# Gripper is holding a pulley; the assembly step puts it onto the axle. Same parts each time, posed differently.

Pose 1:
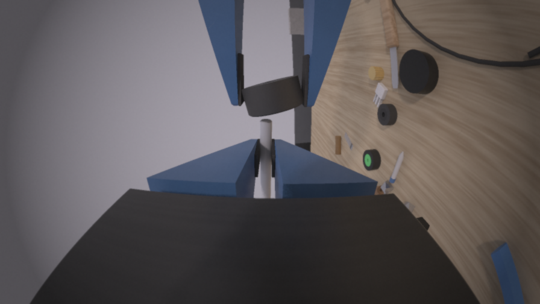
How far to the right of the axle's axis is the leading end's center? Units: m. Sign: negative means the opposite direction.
0.0061

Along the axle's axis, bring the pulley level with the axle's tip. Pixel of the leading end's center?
(276, 119)

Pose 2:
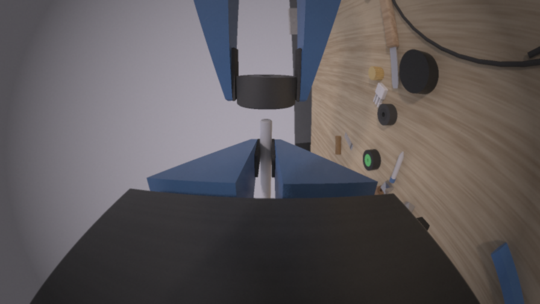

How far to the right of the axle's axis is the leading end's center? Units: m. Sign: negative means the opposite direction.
0.0000

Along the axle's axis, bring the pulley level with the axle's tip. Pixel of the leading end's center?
(265, 120)
